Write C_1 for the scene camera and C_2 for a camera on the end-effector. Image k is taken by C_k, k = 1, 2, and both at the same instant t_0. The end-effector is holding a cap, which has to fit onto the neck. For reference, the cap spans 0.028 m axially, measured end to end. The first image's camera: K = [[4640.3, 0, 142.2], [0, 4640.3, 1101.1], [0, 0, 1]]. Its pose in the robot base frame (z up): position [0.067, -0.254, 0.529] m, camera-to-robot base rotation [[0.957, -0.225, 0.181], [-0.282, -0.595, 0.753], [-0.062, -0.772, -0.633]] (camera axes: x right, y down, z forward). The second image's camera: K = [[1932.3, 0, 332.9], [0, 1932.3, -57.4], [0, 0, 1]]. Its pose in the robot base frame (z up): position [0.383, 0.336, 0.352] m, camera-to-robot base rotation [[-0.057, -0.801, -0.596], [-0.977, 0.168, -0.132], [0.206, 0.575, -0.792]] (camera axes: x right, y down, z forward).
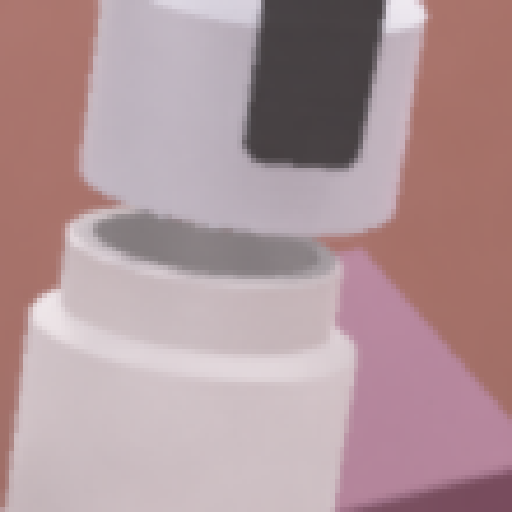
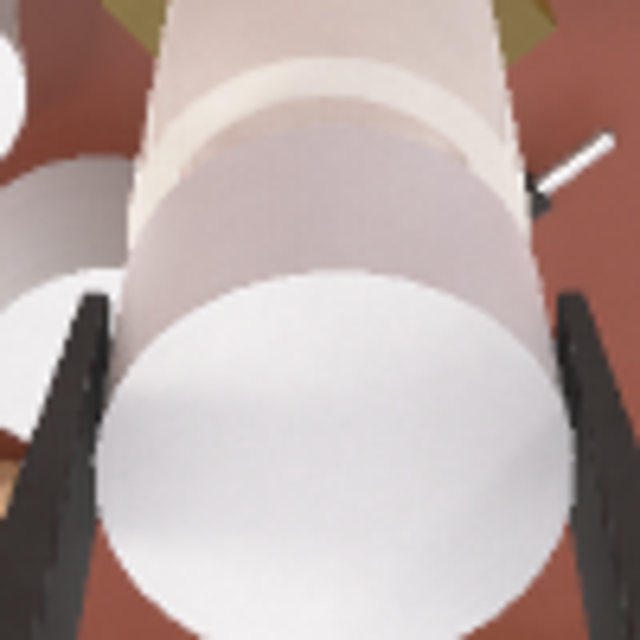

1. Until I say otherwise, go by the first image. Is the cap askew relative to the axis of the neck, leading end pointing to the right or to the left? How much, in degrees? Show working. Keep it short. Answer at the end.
Leading end at [236, 190]
10 mm back along its center line: [246, 120]
If it were straight, that would be at [246, 120]
The difference has a component of 0.3 px to the right
At about 7.09 px/mm, that's 0.3 / 7.09 = 0.0 mm
Its back end leans asin(0.0 / 10) = 0° that way
Answer: 0°
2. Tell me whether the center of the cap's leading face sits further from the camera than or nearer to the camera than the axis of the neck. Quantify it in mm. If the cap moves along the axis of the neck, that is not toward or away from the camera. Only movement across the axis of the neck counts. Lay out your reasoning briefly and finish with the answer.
The first image: leading end at [236, 190], neck at [205, 243]
The second image: leading end at [330, 311], neck at [329, 297]
Let g be the gap along the axis, d the offset away from the first image's camera, and s the offset to the right in the first image
s ≈ 3.4 mm
In the first image it looks 8.0 mm out along the axis: 0.97 g + 0.24 d = 8.0
In the second image it looks 0.2 mm across the axis (right is positive): -0.97 d + 0.25 s = 0.2
Solving: g = 8.1 mm, d = 0.7 mm
Answer: 0.7 mm further
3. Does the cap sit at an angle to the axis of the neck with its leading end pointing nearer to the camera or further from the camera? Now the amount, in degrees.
1° further
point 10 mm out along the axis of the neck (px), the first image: [214, 174]
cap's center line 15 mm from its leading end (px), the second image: [332, 394]
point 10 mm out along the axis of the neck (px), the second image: [328, 349]
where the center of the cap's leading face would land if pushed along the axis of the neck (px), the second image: [330, 271]
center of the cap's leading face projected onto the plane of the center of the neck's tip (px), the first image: [229, 245]
